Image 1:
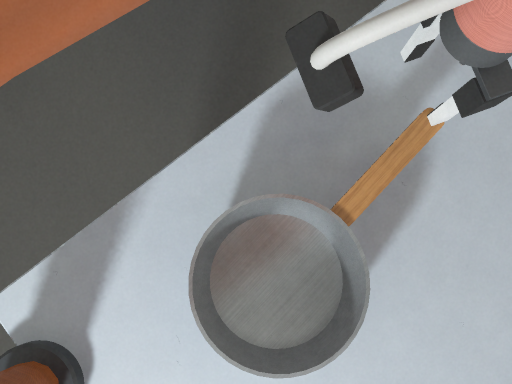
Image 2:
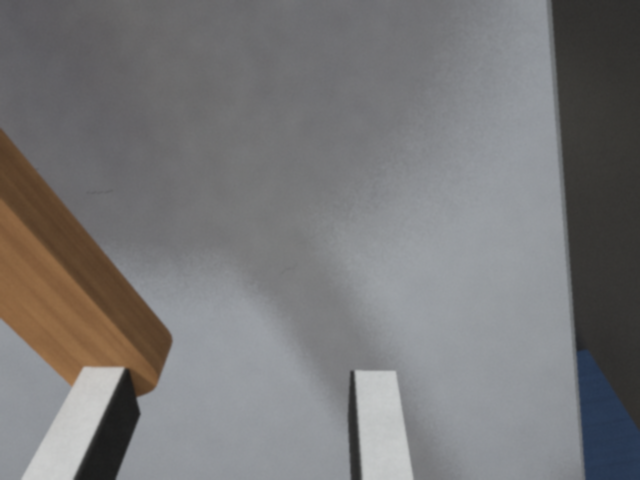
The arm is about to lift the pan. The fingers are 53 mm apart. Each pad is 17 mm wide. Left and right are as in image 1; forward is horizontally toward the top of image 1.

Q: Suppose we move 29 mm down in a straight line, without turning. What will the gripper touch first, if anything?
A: The pan
